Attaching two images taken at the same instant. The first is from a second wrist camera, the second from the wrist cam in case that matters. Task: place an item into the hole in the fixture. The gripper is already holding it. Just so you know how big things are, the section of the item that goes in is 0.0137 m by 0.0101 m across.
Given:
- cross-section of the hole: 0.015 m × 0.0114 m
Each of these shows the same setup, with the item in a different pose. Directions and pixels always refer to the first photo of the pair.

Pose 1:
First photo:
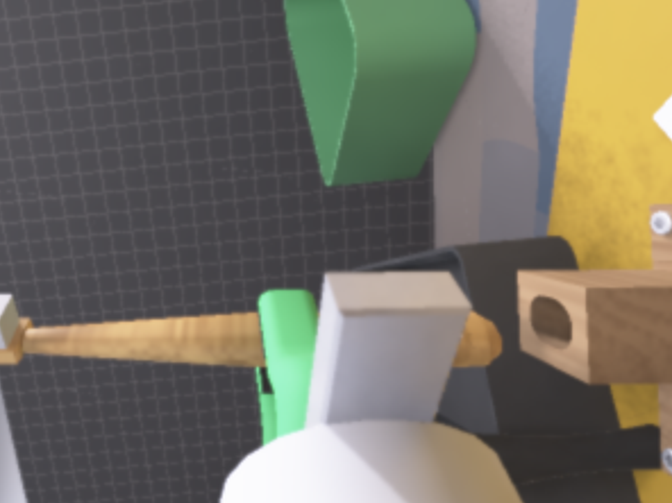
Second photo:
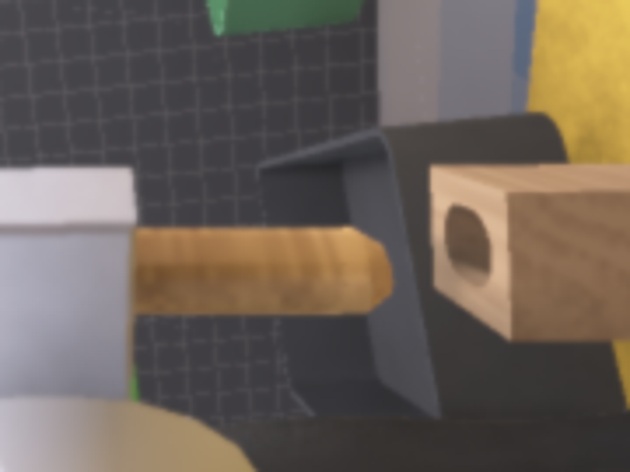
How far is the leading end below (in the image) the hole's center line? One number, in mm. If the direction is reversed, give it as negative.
4
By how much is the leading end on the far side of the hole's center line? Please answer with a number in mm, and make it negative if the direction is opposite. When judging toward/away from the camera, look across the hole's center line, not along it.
4
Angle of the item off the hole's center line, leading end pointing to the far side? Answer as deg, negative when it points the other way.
0

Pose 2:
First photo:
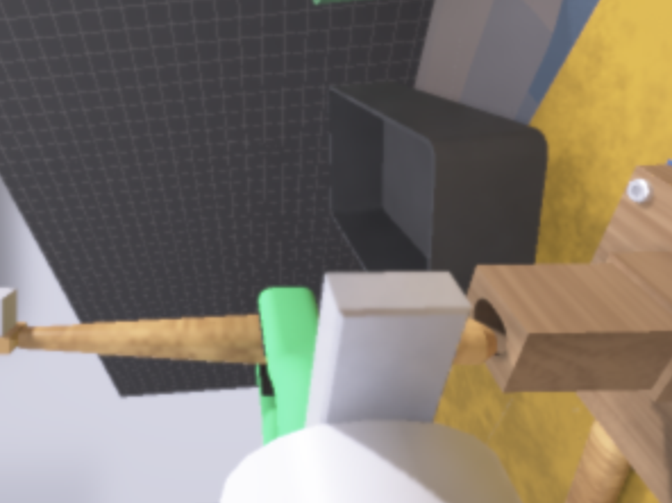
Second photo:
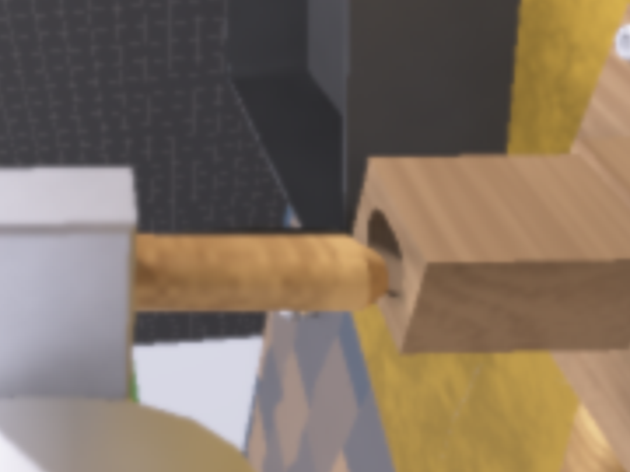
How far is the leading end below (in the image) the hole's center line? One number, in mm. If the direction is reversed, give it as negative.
3
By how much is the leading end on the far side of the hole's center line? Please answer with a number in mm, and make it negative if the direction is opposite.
-3
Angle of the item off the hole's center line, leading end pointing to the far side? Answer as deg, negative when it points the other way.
1

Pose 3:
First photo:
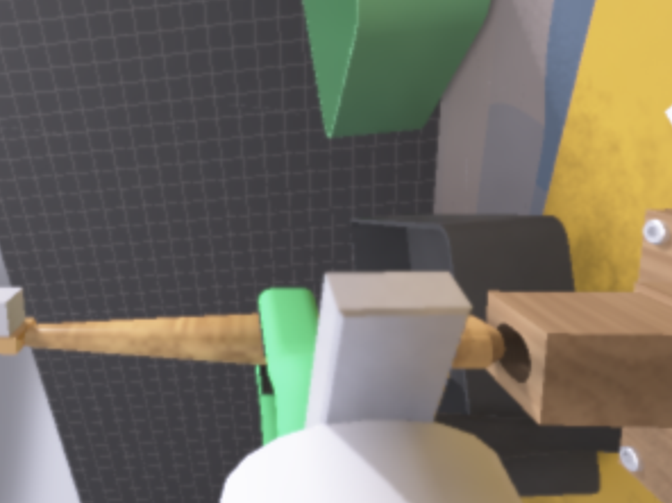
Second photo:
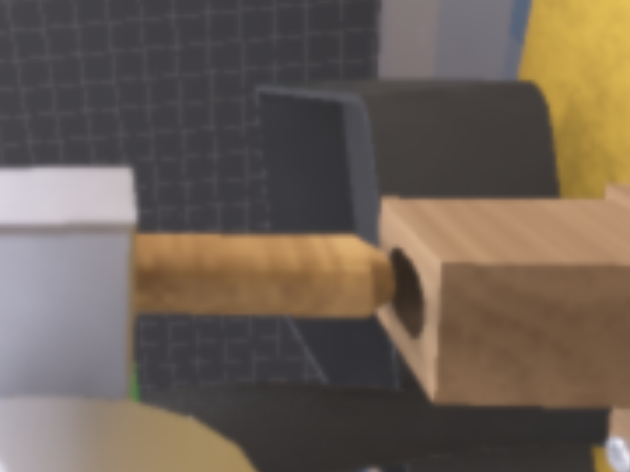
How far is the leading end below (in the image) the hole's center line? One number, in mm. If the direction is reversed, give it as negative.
-2
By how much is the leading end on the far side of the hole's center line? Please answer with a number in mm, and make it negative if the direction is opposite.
4
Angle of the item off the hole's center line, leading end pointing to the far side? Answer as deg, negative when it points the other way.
0
